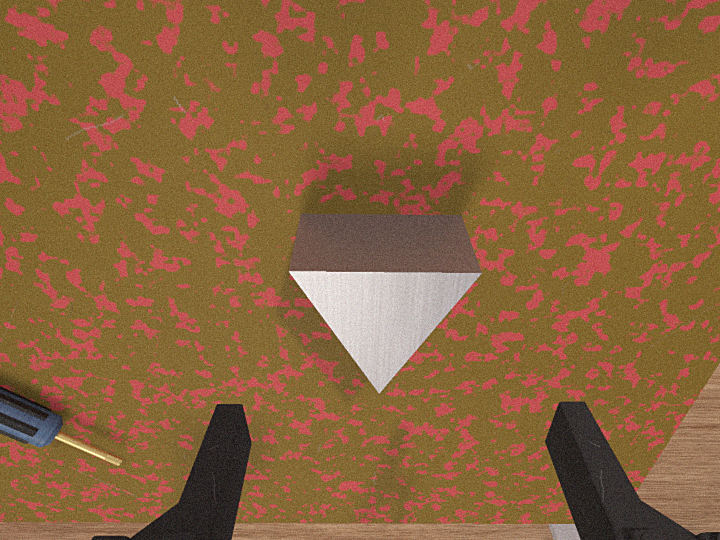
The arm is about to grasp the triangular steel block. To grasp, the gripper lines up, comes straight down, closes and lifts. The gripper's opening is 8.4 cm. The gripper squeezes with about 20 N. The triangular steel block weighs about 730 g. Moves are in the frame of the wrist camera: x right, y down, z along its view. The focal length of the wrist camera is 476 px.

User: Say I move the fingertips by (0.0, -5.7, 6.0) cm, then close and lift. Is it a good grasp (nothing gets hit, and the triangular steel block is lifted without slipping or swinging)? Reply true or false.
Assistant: true

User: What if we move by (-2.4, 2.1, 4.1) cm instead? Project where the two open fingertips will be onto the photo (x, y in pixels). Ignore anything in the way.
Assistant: (208, 445) and (440, 443)

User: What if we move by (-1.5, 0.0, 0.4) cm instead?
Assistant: (197, 420) and (492, 418)
